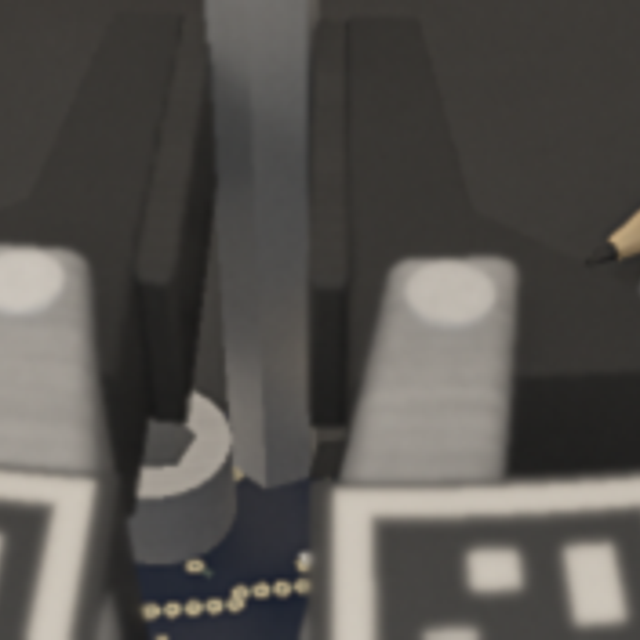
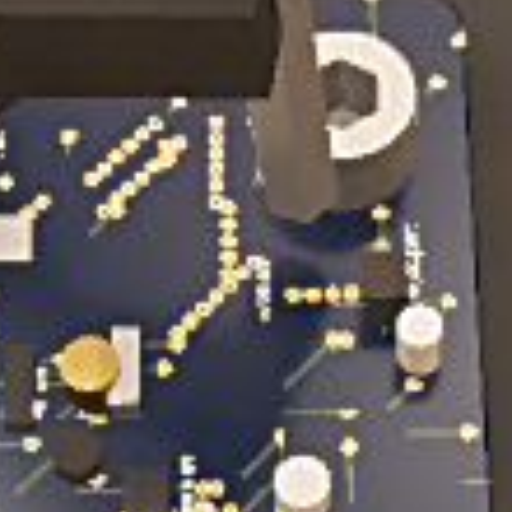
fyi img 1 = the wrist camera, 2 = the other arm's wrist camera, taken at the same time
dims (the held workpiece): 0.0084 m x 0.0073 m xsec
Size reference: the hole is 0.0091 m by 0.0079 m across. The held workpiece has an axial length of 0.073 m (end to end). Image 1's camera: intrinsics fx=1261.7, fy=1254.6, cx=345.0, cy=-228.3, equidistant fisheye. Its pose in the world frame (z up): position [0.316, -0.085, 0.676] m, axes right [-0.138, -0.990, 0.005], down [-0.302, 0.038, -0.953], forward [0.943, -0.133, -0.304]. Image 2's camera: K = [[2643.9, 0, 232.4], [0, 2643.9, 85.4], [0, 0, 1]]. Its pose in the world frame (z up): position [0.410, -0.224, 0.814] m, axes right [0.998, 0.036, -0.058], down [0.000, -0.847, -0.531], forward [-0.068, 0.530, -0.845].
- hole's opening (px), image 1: (151, 438)
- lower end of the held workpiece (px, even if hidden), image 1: (275, 458)
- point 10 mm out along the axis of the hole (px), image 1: (141, 369)
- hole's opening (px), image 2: (340, 93)
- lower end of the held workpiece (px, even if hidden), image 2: (300, 190)
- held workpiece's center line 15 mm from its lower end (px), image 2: (286, 114)
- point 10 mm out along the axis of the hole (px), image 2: (338, 41)
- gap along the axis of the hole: 0.3 mm
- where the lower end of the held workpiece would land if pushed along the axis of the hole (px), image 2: (300, 192)
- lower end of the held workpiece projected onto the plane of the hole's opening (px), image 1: (275, 460)
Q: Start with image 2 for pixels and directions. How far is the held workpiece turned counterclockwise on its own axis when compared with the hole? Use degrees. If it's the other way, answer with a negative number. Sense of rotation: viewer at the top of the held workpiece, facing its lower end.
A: +11
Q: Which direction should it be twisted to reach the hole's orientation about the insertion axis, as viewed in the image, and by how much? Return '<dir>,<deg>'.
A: clockwise,11
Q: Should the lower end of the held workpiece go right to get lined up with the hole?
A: yes
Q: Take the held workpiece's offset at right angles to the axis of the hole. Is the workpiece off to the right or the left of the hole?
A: It's off to the left.
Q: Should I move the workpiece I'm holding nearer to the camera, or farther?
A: I should move it farther.
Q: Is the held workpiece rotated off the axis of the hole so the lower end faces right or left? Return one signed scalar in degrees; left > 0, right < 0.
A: -3
